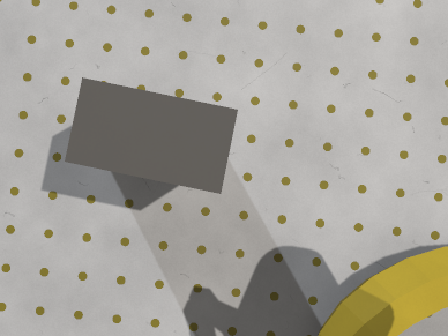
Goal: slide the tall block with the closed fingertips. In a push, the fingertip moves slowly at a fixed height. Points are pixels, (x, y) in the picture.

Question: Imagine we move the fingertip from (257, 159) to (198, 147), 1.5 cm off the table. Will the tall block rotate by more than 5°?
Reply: No

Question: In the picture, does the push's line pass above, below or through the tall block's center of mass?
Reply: Through it

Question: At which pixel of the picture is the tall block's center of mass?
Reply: (153, 137)

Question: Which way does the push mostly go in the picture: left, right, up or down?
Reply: left
